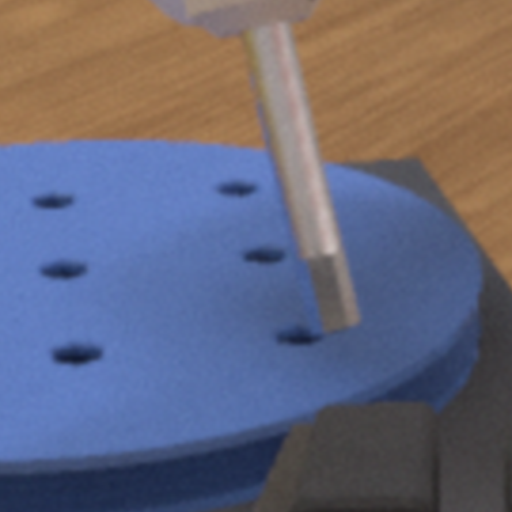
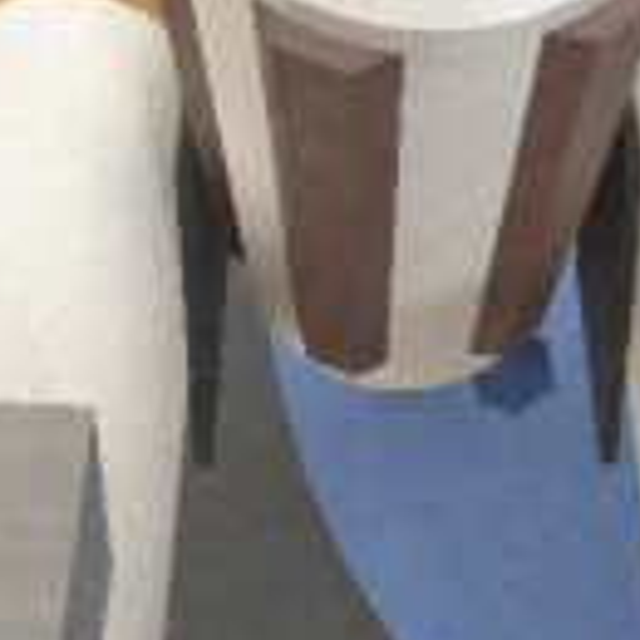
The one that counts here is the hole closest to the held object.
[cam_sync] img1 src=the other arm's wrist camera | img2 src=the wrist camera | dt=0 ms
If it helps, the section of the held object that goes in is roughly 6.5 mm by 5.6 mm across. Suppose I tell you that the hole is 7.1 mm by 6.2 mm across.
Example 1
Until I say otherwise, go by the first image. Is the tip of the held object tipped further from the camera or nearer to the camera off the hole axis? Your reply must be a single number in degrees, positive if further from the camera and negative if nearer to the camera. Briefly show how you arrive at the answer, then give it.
If it were straight, the held object would be seen about 66° from end-on
It's seen about 84° from end-on
Its rear end leans 84 - 66 = 18° further from the camera, so its tip points nearer to the camera
Final answer: -18

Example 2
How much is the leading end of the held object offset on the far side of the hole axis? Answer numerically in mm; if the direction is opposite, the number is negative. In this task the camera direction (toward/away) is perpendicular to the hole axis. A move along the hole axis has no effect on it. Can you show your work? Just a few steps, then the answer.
The first image: tip at [336, 330], hole at [299, 333]
The second image: tip at [392, 375], hole at [509, 369]
Let g be the gap along the axis, d the offset away from the first image's camera, and s the offset to the right in the first image
s ≈ 4.8 mm
In the first image it looks 0.2 mm out along the axis: 0.92 g + 0.4 d = 0.2
In the second image it looks 7.5 mm out along the axis: 0.34 g - 0.94 d + 0.04 s = 7.5
Solving: g = 3.1 mm, d = -6.7 mm
Final answer: -6.7

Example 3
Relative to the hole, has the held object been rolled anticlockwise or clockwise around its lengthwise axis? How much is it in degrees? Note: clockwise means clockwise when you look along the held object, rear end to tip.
24° anticlockwise

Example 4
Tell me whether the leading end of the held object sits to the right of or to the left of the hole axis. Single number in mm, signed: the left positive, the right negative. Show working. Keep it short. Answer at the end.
Tip at [336, 330], hole at [299, 333]
Gap along the axis ≈ 3.2 mm
Pushed straight in, it lands at [336, 353]
Its miss has a component of 36.9 px to the right
Scale that way ≈ 7.72 px/mm
Offset = 36.9 / 7.72 = 4.8 mm
Final answer: -4.8
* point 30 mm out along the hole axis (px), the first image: [294, 113]
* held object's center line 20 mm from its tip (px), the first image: [299, 177]
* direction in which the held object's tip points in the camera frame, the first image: [0.22, 0.96, 0.15]
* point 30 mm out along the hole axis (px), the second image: [364, 293]
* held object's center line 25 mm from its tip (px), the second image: [397, 302]
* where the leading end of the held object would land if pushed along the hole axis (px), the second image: [407, 381]

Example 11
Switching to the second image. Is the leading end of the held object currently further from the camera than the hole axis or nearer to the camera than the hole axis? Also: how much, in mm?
7.0 mm further

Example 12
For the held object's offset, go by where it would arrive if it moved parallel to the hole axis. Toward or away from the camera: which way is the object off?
Away from the camera
